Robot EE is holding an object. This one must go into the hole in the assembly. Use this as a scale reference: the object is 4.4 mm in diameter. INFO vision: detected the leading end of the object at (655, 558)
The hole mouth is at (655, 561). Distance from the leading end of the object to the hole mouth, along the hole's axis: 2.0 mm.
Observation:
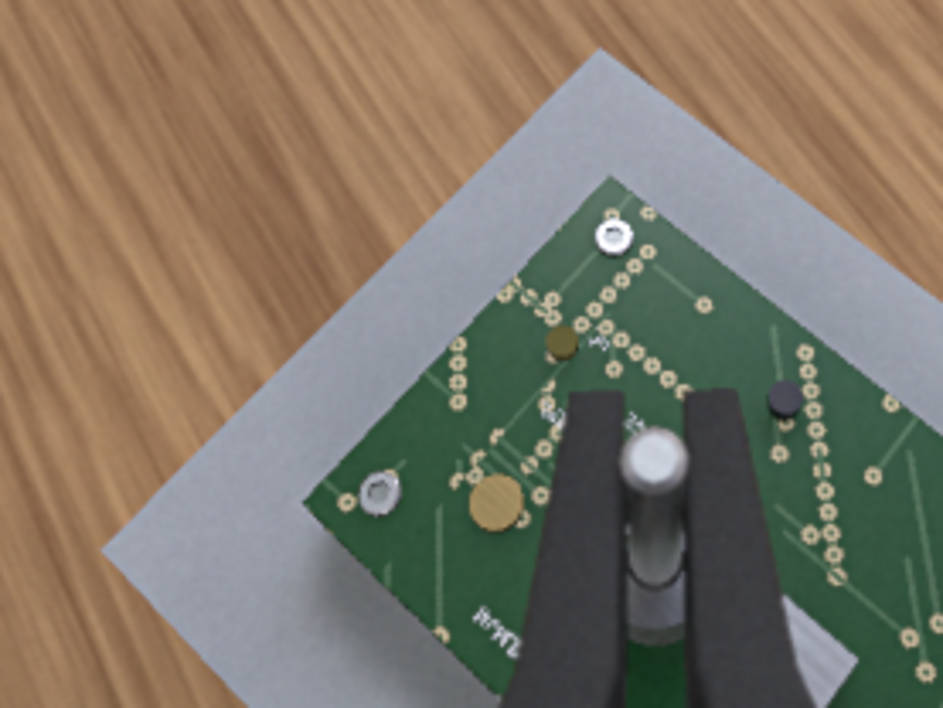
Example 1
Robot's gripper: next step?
It's lined up and straight, so slide it straight in.
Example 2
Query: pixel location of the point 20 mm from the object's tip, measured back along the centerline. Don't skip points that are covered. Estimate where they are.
(654, 506)
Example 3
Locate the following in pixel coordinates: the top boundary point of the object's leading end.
(655, 540)
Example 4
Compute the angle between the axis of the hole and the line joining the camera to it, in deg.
10
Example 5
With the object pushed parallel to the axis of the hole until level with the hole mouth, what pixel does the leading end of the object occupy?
(655, 563)
